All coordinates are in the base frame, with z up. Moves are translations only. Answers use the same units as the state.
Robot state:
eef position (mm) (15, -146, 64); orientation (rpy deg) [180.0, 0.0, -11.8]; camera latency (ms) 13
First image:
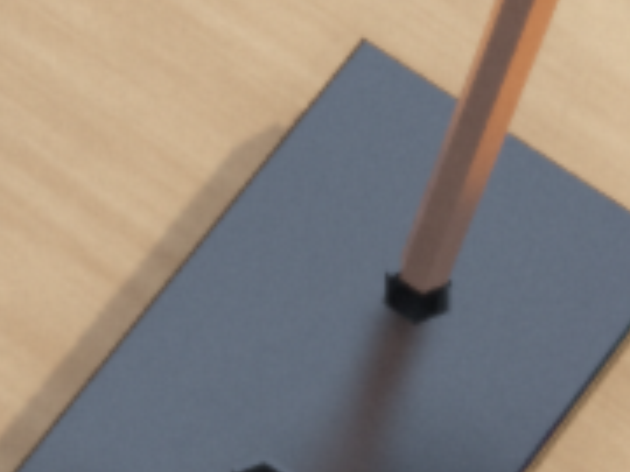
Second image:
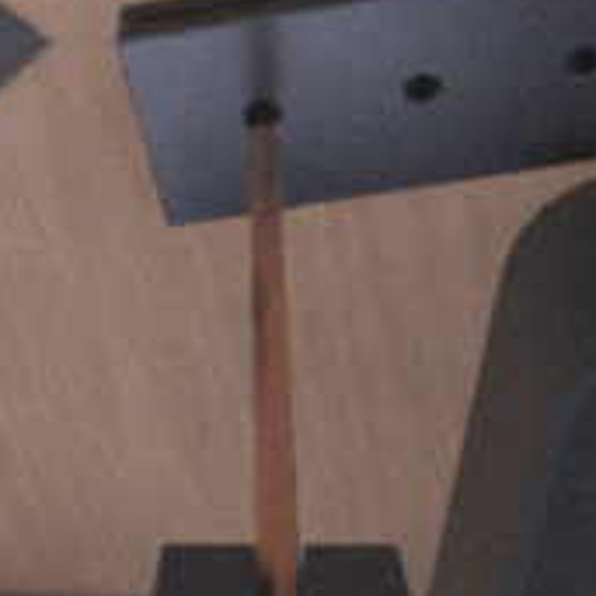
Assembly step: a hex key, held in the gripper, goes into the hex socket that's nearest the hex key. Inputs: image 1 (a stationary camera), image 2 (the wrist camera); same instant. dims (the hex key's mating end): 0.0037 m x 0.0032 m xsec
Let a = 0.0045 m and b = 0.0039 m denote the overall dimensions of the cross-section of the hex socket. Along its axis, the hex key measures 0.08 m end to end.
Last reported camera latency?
13 ms
